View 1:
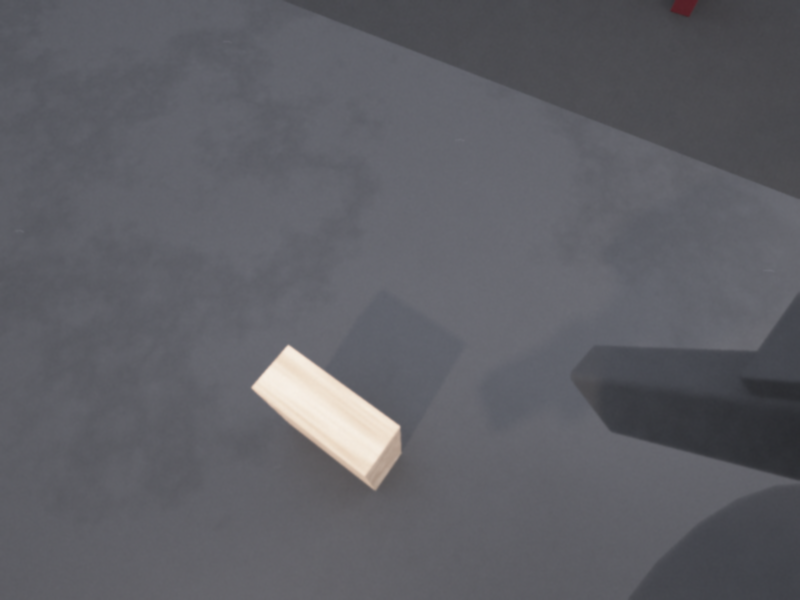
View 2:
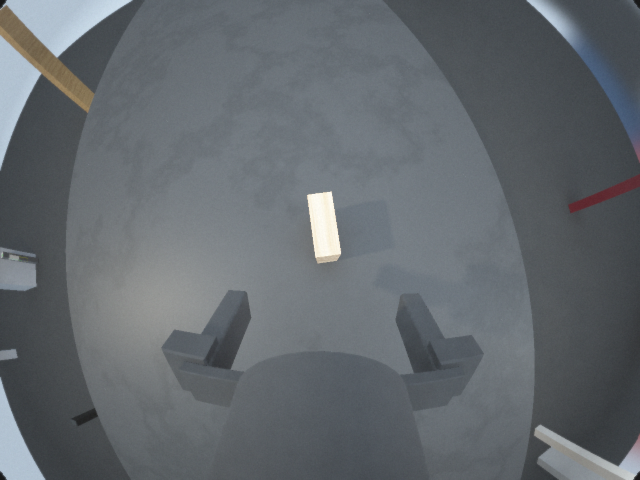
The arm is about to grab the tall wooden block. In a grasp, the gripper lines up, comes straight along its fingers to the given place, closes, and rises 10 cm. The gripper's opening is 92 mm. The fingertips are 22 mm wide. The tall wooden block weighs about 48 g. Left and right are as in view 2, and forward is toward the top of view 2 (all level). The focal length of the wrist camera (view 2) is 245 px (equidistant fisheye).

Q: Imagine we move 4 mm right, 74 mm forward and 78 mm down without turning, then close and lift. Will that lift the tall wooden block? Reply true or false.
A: true

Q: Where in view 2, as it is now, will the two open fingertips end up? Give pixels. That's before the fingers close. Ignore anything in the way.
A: [279, 220] and [375, 221]
